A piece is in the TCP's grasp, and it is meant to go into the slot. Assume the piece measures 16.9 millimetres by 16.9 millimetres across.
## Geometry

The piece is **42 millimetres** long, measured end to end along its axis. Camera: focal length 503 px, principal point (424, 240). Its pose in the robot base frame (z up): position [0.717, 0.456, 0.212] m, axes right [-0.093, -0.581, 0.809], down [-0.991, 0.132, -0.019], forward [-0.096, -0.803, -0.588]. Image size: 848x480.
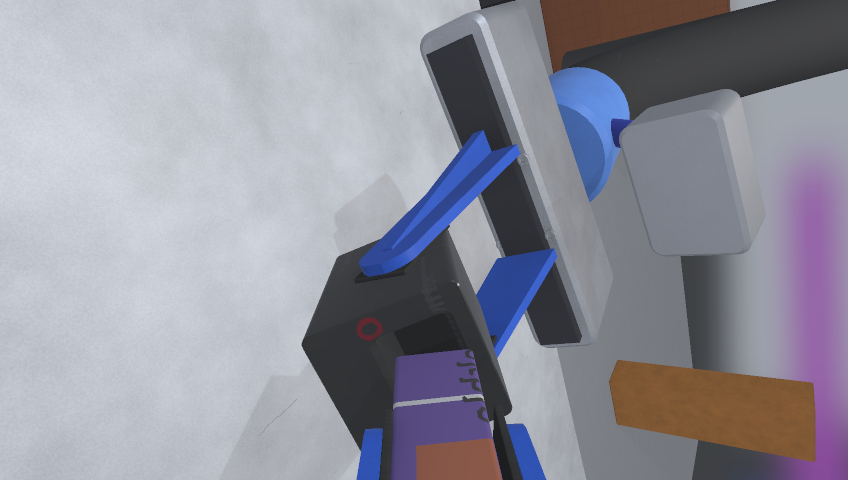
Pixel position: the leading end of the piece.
(437, 385)
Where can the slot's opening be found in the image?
(424, 359)
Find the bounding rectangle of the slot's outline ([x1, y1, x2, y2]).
[374, 314, 473, 402]
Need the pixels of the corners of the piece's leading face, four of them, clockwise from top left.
(394, 355), (472, 347), (478, 413), (403, 421)
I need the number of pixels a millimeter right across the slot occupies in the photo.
4.3
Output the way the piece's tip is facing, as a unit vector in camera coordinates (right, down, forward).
[-0.03, -0.30, 0.95]
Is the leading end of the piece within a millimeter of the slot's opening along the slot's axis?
No
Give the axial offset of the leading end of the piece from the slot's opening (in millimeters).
6.9 mm
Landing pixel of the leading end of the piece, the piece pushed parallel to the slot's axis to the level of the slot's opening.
(435, 368)
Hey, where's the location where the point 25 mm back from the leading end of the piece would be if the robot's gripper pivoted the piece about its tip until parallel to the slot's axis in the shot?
(444, 468)
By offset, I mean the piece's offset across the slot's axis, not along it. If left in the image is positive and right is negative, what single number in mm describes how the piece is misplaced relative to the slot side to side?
-2.5 mm
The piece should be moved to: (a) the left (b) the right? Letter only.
a
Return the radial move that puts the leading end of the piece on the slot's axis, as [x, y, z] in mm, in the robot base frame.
[2.6, 1.9, -1.7]
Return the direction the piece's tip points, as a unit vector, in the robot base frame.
[0.21, -0.79, -0.58]
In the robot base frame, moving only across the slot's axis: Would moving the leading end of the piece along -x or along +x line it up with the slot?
+x
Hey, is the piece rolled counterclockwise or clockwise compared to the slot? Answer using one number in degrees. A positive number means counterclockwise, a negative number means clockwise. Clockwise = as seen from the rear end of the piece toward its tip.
-17
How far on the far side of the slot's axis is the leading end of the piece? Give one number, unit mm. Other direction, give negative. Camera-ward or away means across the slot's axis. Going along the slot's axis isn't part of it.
2.6
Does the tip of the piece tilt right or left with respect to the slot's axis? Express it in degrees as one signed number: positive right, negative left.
0
